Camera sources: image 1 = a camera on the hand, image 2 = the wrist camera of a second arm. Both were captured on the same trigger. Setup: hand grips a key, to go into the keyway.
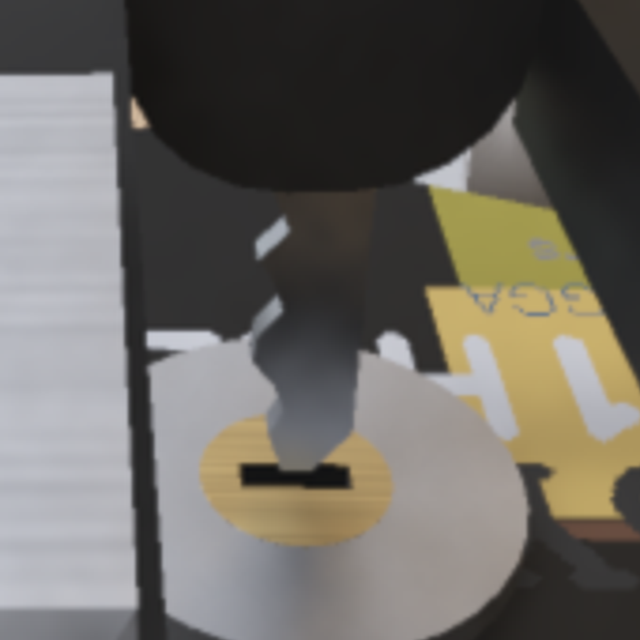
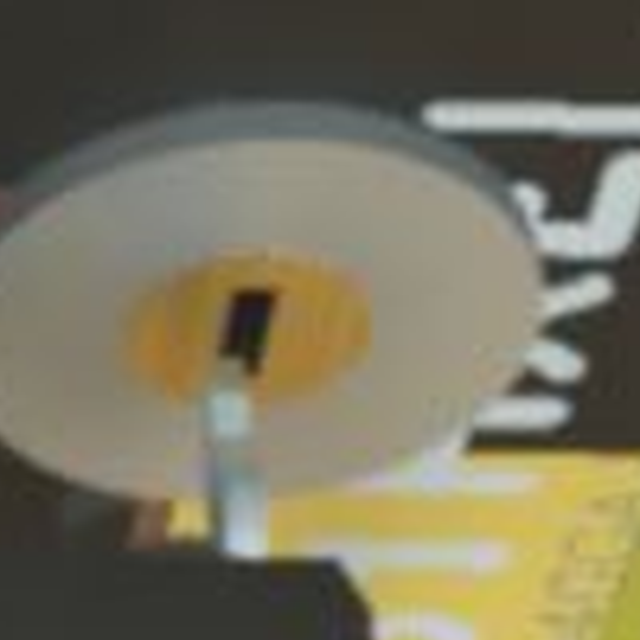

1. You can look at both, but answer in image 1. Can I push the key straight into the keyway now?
No. Move the key 1.6 mm away from the camera. Then slide it straight in.
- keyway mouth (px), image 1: (295, 476)
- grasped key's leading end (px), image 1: (294, 460)
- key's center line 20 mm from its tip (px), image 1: (313, 198)
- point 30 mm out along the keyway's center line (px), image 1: (324, 77)
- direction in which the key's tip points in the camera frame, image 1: [0.02, 0.88, 0.47]
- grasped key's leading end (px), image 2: (221, 370)
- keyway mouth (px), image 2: (245, 332)
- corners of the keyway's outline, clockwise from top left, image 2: (232, 286), (280, 287), (258, 376), (211, 375)
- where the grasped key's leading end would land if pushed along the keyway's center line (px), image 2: (216, 327)
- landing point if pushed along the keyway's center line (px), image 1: (292, 492)
